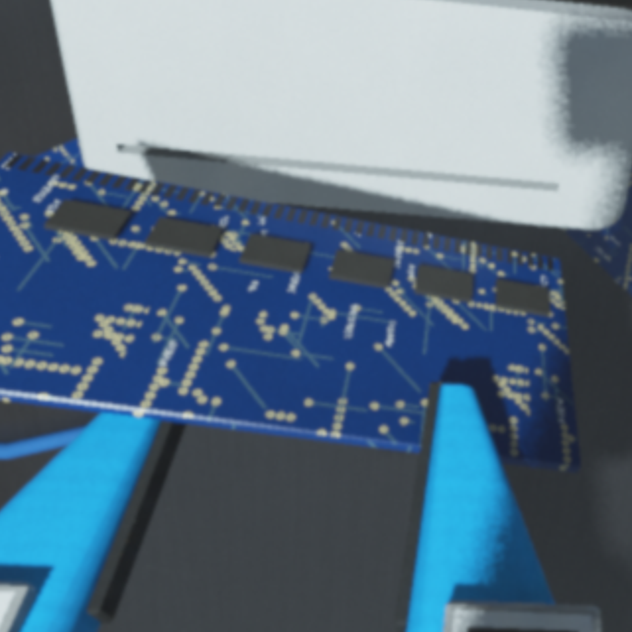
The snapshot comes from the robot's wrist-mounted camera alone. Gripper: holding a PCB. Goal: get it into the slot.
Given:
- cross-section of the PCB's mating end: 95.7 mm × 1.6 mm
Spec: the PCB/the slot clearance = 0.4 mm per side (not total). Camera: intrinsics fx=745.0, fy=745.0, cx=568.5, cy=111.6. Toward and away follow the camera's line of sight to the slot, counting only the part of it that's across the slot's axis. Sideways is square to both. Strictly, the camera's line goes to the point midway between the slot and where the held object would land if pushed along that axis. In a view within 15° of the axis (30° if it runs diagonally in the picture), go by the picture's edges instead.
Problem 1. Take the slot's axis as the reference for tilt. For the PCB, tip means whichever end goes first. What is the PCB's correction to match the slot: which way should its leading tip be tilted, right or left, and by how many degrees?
Right, 4.0 degrees
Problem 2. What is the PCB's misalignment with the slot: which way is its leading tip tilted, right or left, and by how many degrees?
Left, 4.0 degrees
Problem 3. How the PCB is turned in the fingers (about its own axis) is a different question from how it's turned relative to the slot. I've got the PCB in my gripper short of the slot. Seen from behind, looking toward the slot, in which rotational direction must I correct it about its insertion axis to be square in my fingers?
Counter-clockwise
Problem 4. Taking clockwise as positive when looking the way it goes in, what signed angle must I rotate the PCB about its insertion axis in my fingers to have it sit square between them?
-10.9°
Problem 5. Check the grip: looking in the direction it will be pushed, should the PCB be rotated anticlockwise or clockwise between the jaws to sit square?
It should be rotated anticlockwise between the jaws.
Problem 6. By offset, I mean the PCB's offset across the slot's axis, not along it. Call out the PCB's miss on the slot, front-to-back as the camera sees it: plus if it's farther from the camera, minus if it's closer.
-9.2 mm
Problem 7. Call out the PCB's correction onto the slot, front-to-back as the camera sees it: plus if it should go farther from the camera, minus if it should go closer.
+9.2 mm
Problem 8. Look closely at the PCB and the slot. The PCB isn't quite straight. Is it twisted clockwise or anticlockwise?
clockwise
